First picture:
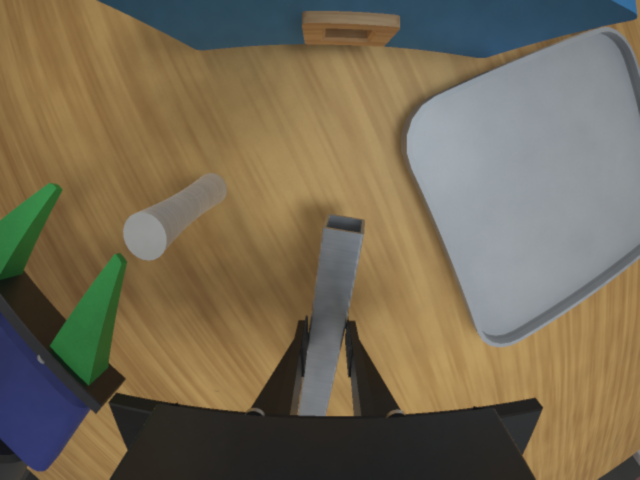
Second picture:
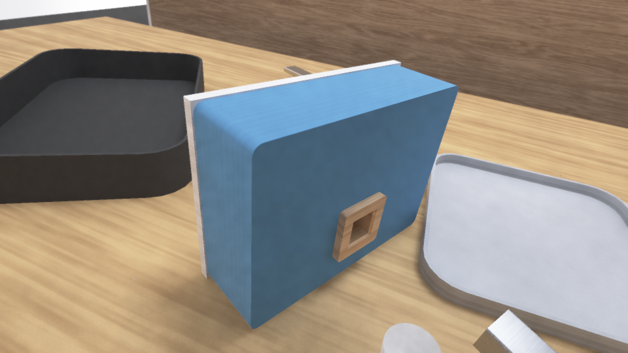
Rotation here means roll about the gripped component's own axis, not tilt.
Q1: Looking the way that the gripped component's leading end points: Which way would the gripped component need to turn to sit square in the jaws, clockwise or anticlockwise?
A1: Clockwise
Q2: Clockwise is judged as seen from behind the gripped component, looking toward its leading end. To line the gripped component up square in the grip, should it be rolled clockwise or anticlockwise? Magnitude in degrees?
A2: Clockwise, 6.9 deg
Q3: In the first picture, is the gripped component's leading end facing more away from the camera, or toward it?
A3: Toward
